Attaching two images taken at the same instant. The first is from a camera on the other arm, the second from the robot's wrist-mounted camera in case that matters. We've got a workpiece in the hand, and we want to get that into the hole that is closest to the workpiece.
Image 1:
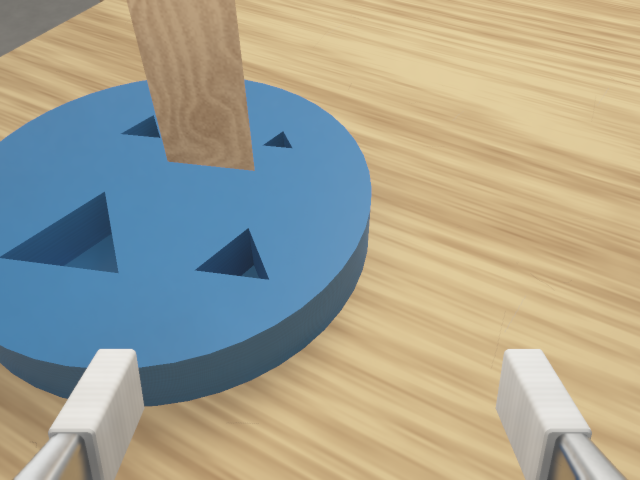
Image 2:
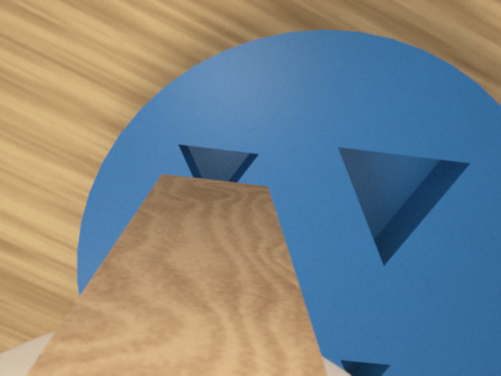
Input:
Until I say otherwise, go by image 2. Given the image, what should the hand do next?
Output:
It's lined up and straight, so guide it straight in.
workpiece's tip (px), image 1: [218, 150]
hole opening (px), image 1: [237, 258]
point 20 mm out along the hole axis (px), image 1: [232, 228]
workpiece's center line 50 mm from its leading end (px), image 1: [197, 28]
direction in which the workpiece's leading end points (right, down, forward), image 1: [0.01, 0.68, 0.73]
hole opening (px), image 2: [216, 172]
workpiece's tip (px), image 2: [211, 209]
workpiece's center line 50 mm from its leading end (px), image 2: [204, 264]
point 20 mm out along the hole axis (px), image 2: [215, 181]
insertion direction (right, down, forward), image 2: [-0.04, -0.21, 0.98]
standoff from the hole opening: 63.8 mm
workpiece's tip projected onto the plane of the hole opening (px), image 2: [216, 172]
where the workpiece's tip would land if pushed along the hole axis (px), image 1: [237, 258]
